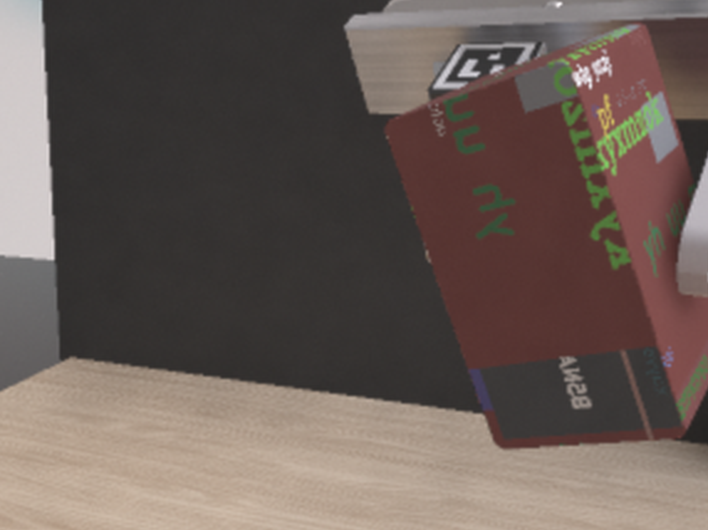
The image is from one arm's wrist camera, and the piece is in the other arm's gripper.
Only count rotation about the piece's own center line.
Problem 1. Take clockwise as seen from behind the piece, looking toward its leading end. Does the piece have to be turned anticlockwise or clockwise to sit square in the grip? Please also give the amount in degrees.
18° anticlockwise
